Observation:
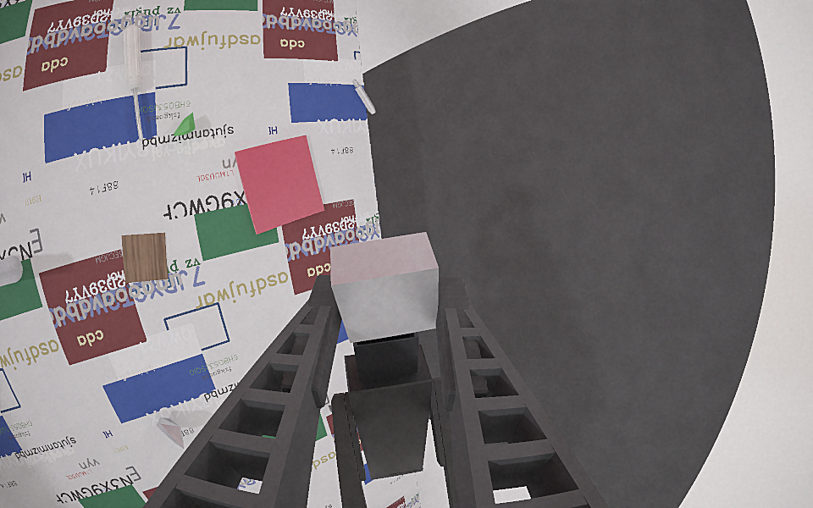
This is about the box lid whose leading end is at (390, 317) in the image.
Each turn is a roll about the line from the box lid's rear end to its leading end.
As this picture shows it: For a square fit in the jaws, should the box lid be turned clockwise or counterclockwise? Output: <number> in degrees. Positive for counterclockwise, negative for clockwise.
-10
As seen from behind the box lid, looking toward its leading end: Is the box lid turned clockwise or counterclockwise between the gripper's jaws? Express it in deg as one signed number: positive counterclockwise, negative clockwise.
10
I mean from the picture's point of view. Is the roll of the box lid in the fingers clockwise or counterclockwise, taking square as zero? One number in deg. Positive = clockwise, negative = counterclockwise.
-10
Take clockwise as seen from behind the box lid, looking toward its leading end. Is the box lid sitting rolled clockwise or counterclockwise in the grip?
counterclockwise
